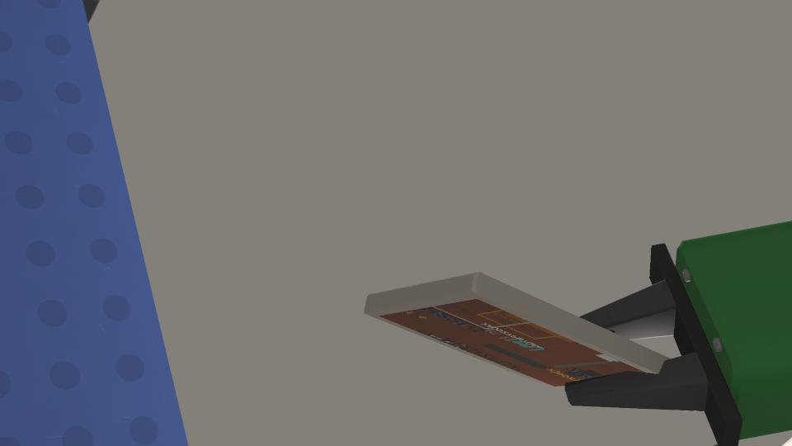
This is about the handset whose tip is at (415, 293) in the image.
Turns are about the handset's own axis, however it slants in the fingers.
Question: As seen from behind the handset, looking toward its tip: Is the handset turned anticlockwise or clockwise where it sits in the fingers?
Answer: anticlockwise
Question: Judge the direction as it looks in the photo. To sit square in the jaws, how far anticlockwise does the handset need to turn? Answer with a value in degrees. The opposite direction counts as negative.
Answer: 31.5
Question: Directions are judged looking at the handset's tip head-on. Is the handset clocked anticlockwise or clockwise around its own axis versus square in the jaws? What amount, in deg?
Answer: clockwise, 31.5°
